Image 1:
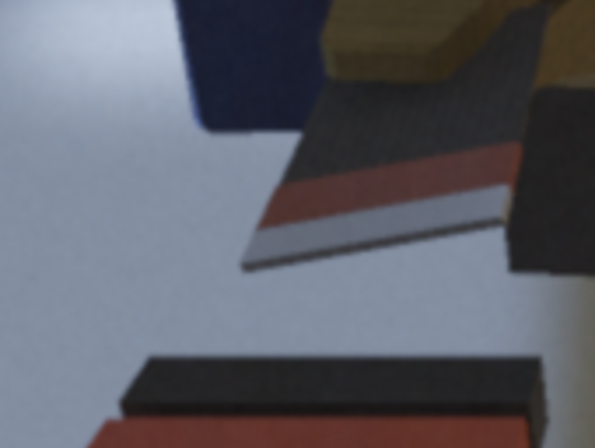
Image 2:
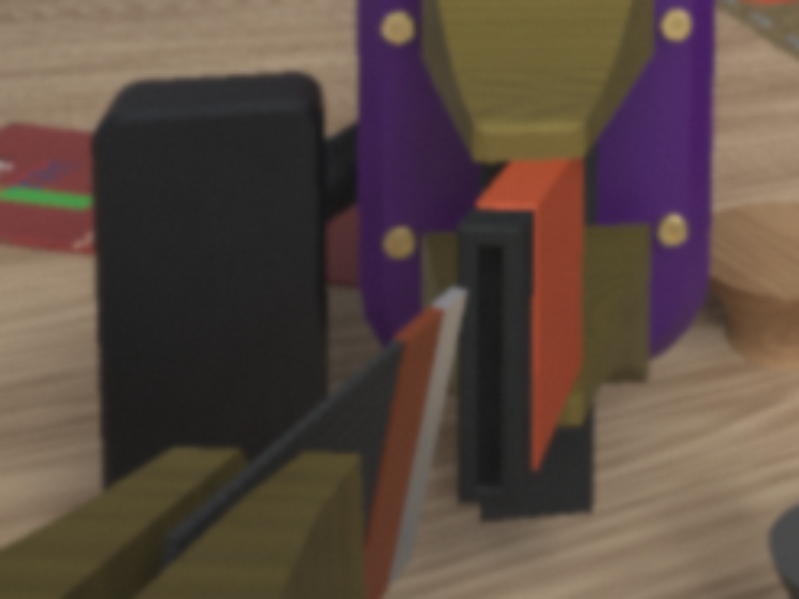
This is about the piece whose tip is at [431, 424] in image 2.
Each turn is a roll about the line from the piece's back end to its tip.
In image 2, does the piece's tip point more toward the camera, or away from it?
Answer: away
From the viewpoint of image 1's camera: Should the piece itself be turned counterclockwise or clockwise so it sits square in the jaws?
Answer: clockwise
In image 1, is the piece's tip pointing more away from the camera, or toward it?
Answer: toward
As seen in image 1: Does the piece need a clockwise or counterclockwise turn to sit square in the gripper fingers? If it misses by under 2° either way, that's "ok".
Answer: clockwise
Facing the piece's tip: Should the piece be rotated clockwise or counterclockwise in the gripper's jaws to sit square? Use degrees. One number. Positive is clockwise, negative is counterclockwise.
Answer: +10.9
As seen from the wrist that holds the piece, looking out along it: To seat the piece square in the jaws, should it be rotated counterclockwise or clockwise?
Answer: counterclockwise
